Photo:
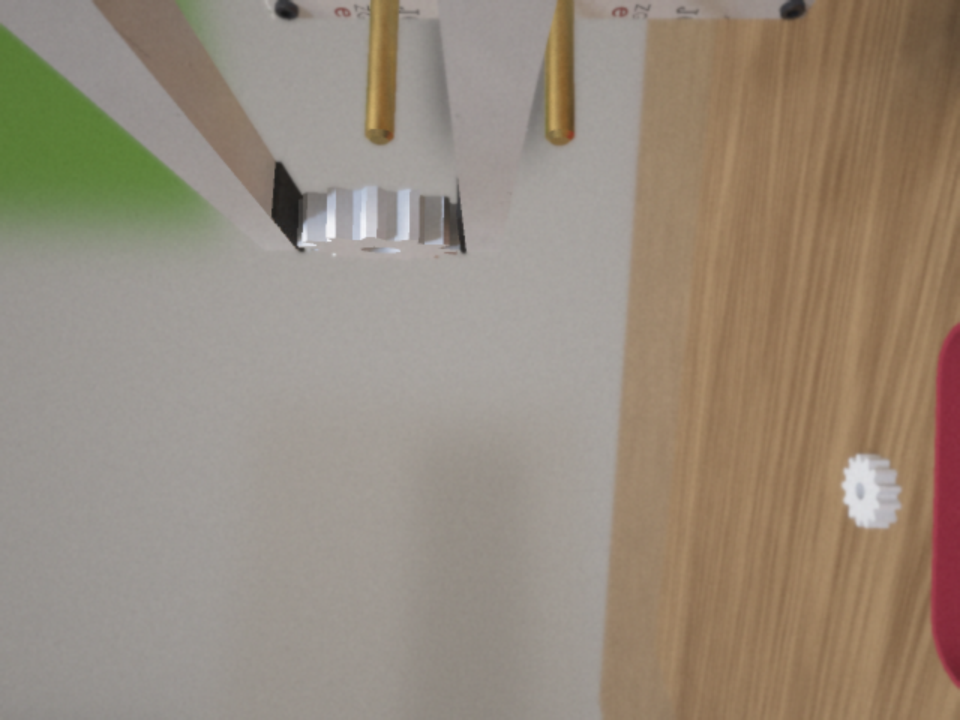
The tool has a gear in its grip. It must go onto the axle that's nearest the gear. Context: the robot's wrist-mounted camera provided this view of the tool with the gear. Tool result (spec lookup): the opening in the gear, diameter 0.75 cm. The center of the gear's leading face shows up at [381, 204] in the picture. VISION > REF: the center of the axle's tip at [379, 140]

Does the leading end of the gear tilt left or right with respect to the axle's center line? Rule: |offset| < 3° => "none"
none

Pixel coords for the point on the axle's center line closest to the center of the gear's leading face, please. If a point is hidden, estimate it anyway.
[376, 203]

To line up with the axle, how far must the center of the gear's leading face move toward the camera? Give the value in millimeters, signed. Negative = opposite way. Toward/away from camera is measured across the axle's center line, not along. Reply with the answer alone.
+0.4

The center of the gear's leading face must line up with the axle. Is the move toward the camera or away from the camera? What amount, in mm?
0.4 mm toward

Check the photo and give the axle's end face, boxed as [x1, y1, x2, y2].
[369, 136, 389, 145]

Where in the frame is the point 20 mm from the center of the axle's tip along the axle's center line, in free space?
[375, 241]

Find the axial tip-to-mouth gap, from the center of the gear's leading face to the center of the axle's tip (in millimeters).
12.5

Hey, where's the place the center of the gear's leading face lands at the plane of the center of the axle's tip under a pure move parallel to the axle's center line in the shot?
[383, 142]

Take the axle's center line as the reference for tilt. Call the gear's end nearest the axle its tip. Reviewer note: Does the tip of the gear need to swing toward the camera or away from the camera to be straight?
The tip needs to swing 10° away from the camera.

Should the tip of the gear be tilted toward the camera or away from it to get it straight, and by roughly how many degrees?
Away from the camera, 10°

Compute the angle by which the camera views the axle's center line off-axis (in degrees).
63

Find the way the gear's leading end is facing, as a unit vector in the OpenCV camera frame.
[0.02, -1.00, -0.01]

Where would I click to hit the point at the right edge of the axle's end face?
[389, 141]

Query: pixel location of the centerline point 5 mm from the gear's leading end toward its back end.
[380, 231]
